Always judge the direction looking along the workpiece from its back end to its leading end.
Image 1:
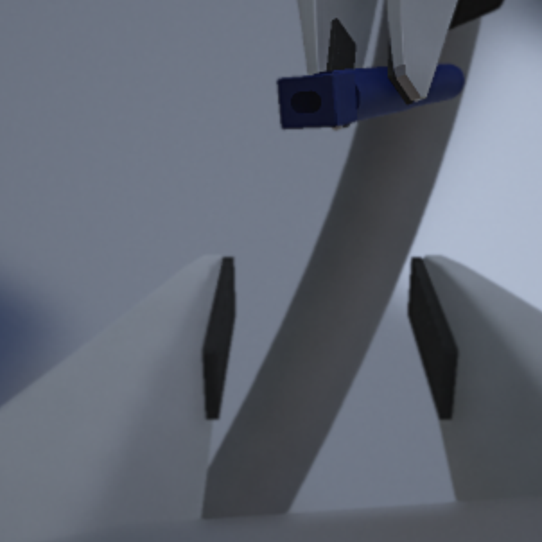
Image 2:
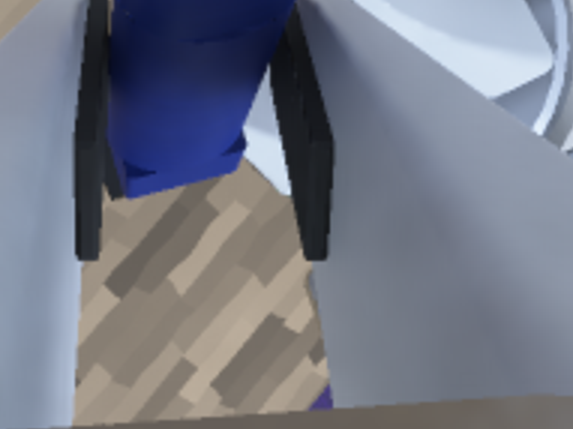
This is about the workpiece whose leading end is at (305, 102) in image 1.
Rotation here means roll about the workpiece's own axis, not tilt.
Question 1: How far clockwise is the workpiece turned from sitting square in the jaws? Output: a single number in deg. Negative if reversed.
-16
